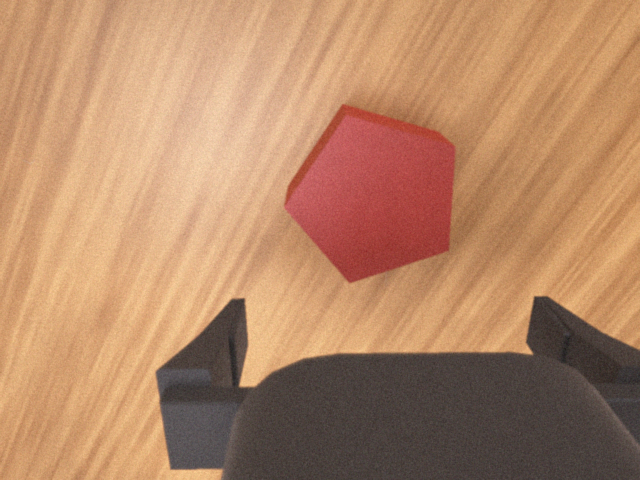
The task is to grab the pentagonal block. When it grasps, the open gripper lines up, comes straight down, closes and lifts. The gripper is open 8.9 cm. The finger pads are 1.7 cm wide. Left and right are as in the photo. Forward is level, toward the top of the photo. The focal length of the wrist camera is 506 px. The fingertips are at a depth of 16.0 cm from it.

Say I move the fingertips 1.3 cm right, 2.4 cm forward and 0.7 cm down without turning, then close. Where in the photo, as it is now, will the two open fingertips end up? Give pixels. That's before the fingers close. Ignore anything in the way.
(288, 243) and (574, 241)

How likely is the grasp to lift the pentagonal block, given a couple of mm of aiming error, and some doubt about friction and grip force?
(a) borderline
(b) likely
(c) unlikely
c

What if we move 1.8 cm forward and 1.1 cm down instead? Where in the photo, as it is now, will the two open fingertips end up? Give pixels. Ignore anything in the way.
(248, 254) and (525, 251)

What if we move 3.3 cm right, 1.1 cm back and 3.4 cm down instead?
(345, 299) and (575, 297)

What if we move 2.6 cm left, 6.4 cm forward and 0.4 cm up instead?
(129, 116) and (473, 114)

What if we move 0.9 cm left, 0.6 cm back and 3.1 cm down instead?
(234, 291) and (471, 289)
